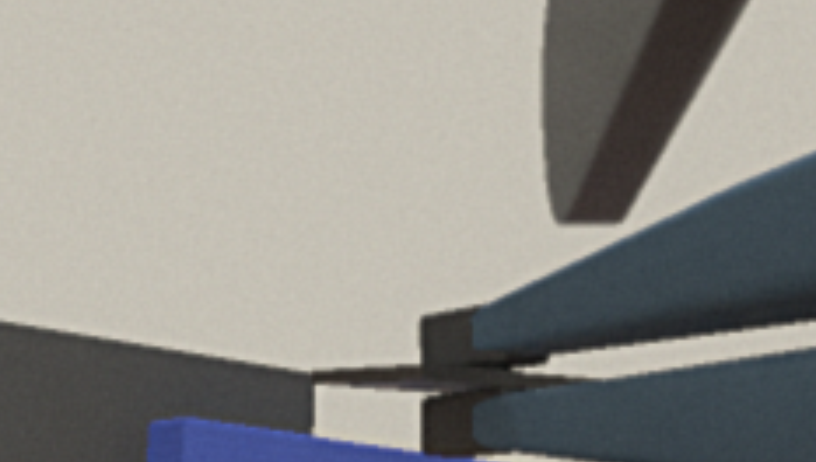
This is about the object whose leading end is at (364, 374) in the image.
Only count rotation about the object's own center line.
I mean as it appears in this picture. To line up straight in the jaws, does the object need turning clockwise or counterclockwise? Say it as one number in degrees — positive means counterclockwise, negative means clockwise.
4
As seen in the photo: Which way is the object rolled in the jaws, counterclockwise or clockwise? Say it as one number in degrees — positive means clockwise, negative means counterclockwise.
4
